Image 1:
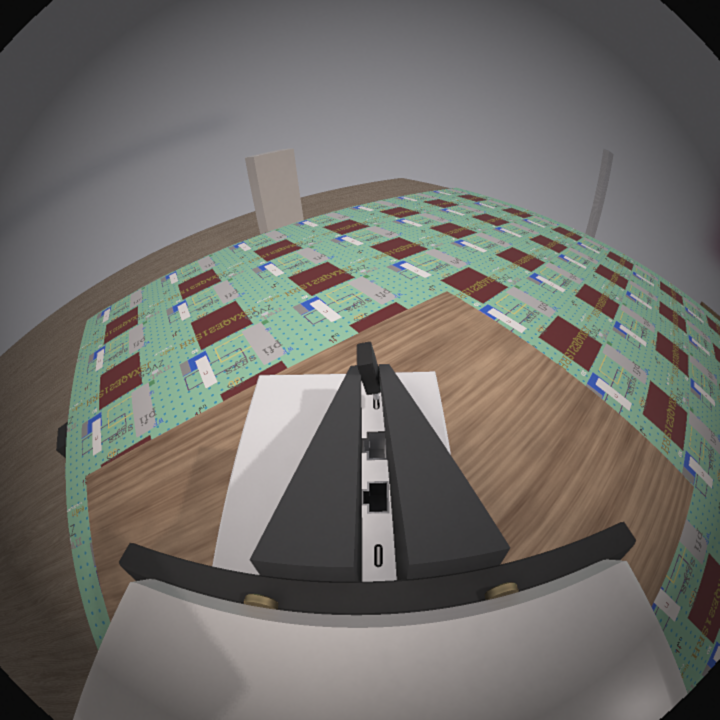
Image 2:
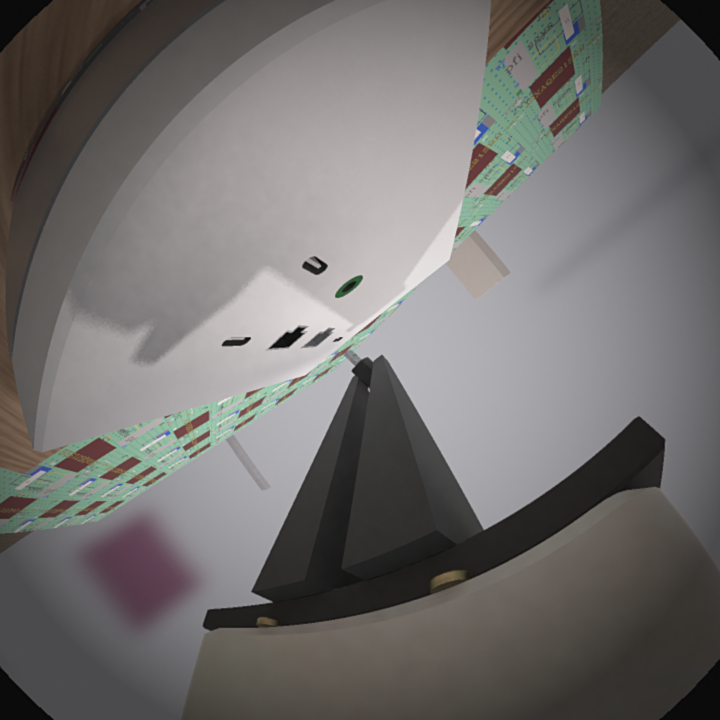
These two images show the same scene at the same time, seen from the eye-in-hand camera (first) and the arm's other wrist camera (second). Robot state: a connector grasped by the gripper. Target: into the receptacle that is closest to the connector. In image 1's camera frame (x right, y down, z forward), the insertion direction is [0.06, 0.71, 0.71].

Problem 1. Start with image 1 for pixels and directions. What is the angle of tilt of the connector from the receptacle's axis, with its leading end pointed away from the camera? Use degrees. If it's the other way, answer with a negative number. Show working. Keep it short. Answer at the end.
Leading end at (376, 393)
20 mm back along its center line: (366, 361)
If it were straight, that would be at (375, 361)
The difference has a component of 0.7 px away from the camera
At about 1.8 px/mm, that's 0.7 / 1.8 = 0.4 mm
Its back end leans asin(0.4 / 20) = 1° that way, so its leading end points toward the camera
Answer: -1
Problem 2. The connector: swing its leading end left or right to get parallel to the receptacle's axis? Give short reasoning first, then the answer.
Leading end at (376, 393)
20 mm back along its center line: (366, 361)
If it were straight, that would be at (375, 361)
The difference has a component of 8.8 px left
At about 2.52 px/mm, that's 8.8 / 2.52 = 3.5 mm
Its back end leans asin(3.5 / 20) = 10° that way, so its leading end points right
Answer: left
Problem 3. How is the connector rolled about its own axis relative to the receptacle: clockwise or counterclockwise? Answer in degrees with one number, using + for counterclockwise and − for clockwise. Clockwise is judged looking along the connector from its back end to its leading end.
2
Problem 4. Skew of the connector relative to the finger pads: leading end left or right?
right
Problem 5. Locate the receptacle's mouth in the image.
(376, 401)
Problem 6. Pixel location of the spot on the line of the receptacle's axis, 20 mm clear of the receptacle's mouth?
(375, 372)
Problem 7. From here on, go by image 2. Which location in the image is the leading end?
(347, 352)
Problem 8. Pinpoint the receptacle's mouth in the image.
(337, 339)
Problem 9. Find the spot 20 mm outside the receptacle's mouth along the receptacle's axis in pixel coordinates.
(366, 377)
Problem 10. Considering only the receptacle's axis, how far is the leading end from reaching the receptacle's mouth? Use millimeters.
6.7 mm
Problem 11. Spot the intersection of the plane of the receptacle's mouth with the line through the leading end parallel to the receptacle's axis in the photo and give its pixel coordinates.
(337, 339)
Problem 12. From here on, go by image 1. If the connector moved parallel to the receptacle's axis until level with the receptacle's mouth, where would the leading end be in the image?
(376, 402)
